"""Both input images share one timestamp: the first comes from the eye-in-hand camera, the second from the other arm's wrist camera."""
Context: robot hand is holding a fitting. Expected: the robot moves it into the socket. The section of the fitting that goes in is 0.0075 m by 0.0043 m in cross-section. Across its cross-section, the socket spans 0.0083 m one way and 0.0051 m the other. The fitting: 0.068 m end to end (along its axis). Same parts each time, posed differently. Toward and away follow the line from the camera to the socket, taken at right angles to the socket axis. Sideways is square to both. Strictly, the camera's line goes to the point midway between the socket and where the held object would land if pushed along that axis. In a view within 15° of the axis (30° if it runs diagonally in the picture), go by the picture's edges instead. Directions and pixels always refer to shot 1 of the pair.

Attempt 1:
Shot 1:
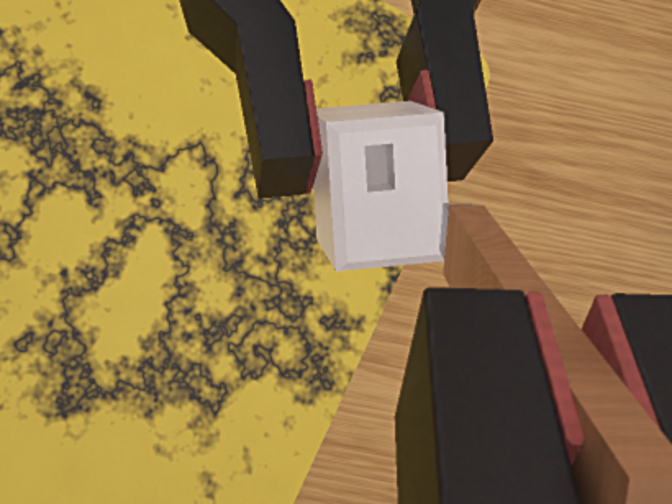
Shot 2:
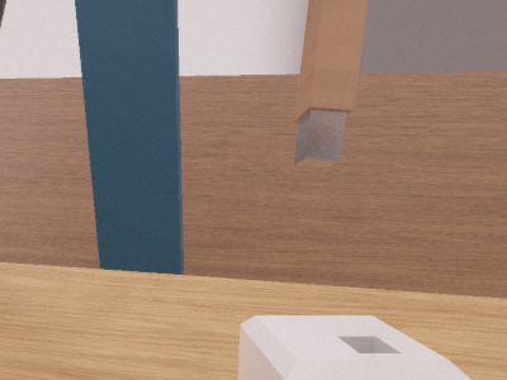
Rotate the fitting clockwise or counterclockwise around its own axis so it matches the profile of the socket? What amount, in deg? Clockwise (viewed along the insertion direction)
Counterclockwise, 5.8 degrees
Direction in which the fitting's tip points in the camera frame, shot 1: [0.01, -0.21, 0.98]
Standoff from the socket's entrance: 22.2 mm

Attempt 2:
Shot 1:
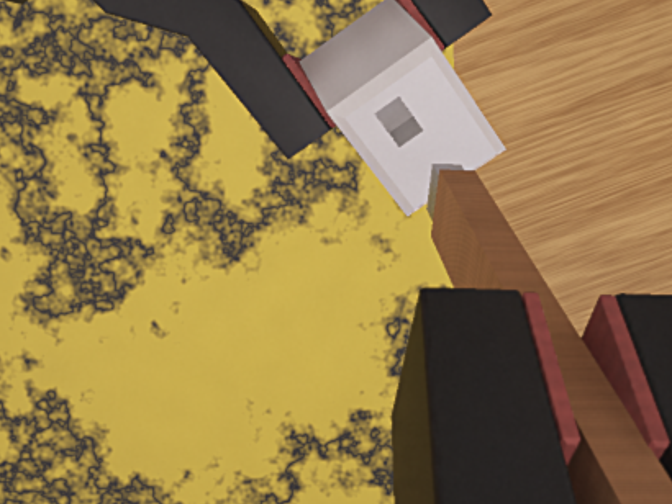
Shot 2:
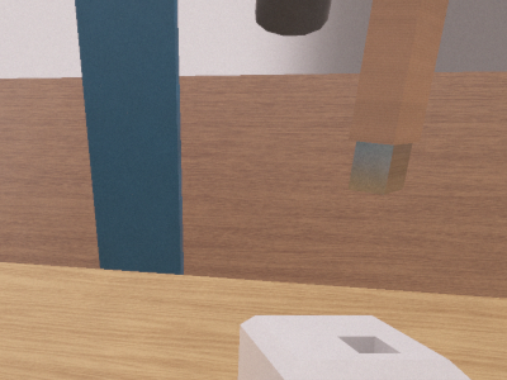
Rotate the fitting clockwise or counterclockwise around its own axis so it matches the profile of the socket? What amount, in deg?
Counterclockwise, 38.3 degrees
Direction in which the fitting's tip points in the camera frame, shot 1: [-0.03, -0.37, 0.93]
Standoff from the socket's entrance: 19.1 mm
